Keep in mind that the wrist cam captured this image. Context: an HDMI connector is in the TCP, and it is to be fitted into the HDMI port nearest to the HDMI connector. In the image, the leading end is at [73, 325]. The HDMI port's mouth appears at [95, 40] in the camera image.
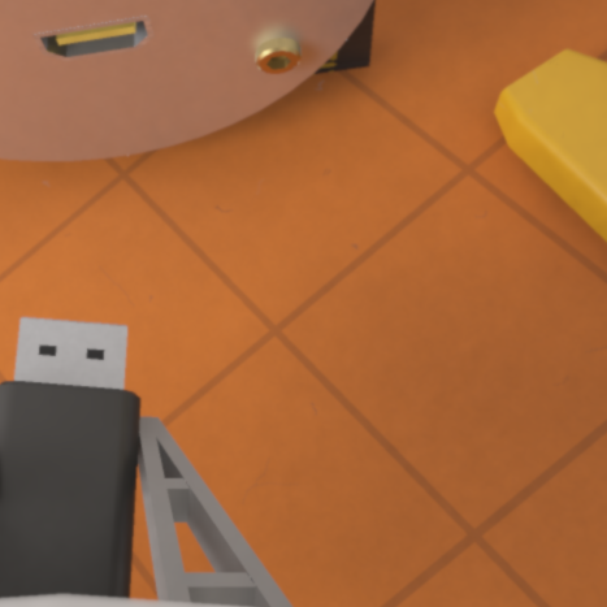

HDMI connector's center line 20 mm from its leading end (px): [61, 478]
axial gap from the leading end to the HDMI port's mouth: 39.7 mm
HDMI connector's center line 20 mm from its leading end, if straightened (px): [68, 477]
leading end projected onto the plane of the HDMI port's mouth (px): [82, 72]

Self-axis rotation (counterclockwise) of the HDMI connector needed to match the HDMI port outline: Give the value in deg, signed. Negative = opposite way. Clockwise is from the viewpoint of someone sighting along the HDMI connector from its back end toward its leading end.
+17

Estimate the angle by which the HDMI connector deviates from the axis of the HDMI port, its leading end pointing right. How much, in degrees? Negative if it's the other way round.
+3

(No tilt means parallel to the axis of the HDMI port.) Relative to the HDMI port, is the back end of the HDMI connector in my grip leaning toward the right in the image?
No

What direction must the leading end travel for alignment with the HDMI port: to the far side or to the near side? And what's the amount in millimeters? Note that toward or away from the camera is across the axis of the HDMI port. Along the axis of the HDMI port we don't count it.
7.5 mm to the near side

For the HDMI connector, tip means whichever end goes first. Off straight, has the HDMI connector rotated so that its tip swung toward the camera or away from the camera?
Toward the camera

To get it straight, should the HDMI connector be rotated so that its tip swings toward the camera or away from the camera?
Away from the camera

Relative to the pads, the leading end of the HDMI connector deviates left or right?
right
